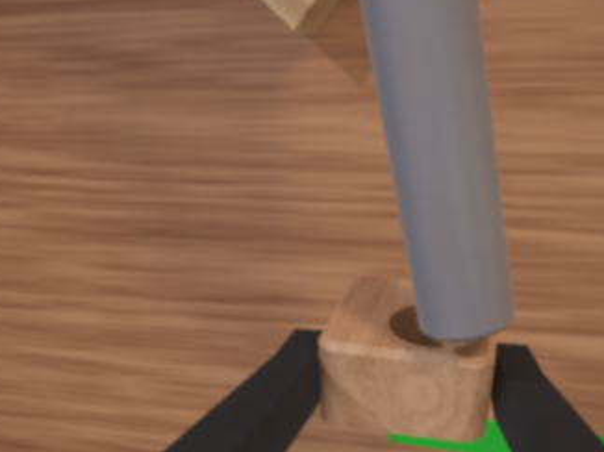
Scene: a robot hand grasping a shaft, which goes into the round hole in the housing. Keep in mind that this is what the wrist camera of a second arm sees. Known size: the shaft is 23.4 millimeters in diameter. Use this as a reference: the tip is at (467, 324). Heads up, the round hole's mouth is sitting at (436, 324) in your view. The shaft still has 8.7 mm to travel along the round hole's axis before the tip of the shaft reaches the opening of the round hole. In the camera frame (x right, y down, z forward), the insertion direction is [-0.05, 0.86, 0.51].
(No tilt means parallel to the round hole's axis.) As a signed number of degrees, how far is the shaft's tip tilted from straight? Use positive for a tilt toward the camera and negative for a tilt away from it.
+5°

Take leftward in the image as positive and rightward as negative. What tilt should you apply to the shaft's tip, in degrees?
13°

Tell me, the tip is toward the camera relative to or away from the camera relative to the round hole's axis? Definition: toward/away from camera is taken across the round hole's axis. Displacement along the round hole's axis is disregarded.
Toward
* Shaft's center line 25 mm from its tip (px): (452, 224)
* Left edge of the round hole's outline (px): (388, 320)
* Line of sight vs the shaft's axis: 68 degrees
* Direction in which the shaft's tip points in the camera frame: [0.17, 0.89, 0.42]
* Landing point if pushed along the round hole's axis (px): (464, 355)
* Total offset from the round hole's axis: 1.7 cm
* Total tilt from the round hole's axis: 14 degrees
